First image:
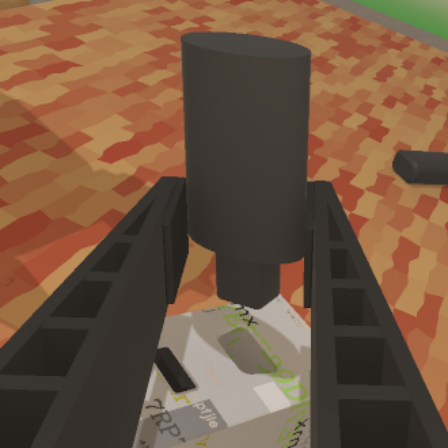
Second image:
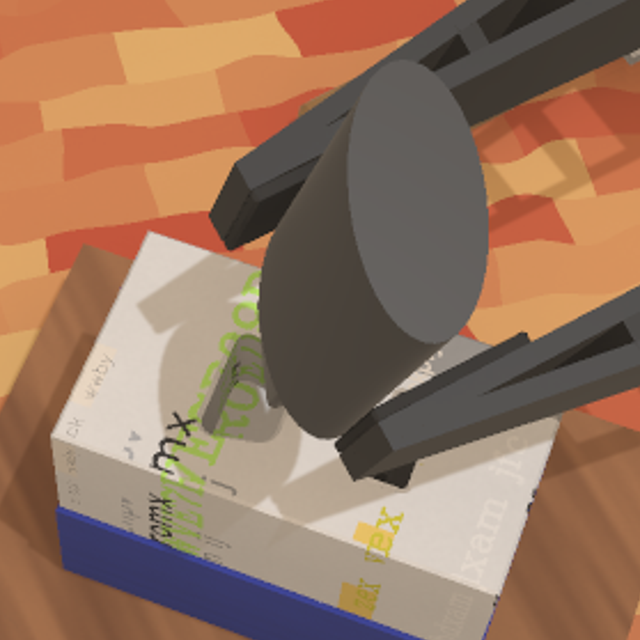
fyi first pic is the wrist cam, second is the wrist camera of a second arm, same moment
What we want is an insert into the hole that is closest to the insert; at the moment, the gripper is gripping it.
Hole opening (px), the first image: (246, 349)
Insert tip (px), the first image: (245, 295)
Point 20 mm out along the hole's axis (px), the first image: (273, 279)
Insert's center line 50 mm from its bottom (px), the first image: (244, 73)
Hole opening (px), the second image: (253, 388)
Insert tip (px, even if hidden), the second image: (292, 351)
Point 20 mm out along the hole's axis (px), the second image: (259, 307)
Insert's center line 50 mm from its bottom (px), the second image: (401, 220)
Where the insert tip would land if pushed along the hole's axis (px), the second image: (285, 411)
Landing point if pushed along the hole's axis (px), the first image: (225, 349)

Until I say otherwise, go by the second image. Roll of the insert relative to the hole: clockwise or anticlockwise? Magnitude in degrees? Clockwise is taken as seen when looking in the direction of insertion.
Anticlockwise, 28°

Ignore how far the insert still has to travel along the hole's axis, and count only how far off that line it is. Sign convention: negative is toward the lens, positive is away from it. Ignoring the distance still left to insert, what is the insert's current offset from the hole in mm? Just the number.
-3

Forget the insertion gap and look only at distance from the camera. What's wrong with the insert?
Too close to the camera.

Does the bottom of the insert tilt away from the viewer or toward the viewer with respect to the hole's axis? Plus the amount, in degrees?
Away, 14°

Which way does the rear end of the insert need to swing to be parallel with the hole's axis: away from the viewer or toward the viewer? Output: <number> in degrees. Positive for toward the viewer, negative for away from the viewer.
-14
